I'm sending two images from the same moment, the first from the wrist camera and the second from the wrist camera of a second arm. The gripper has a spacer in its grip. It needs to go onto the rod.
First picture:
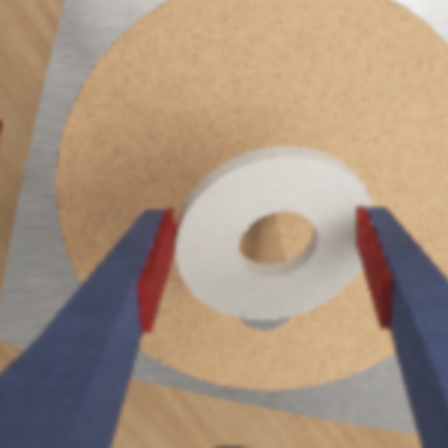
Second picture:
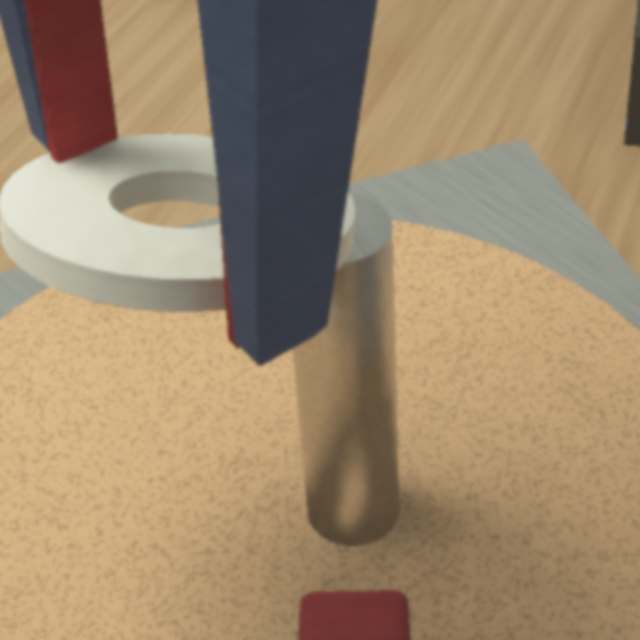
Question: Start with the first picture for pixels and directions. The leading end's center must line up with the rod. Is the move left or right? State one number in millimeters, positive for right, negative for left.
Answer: -5.2

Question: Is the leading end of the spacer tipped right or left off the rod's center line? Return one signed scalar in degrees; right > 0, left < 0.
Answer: -5

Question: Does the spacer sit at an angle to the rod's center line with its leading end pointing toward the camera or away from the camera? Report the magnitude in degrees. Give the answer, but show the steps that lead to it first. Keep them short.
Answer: If it were straight, the spacer would be seen about 23° from end-on
It's seen about 38° from end-on
Its back end leans 38 - 23 = 15° away from the camera, so its leading end points toward the camera
=> Toward, 15°

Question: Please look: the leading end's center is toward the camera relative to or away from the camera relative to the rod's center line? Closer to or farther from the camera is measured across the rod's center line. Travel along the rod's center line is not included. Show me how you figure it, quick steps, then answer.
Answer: The first picture: leading end at (274, 233), rod at (265, 304)
The second picture: leading end at (178, 229), rod at (336, 226)
Let g be the gap along the axis, d the offset away from the first picture's camera, and s the offset to the right in the first picture
s ≈ 5.2 mm
In the first picture it looks -15.3 mm out along the axis: 0.47 g + 0.88 d - 0.03 s = -15.3
In the second picture it looks 0.8 mm out along the axis: 0.78 g + 0.44 d + 0.45 s = 0.8
Solving: g = 11.1 mm, d = -23.1 mm
=> Toward
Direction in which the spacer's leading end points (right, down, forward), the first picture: [-0.16, -0.45, 0.88]
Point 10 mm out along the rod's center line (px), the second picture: (333, 169)
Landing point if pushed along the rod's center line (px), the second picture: (188, 295)
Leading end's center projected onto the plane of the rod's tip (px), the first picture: (270, 215)
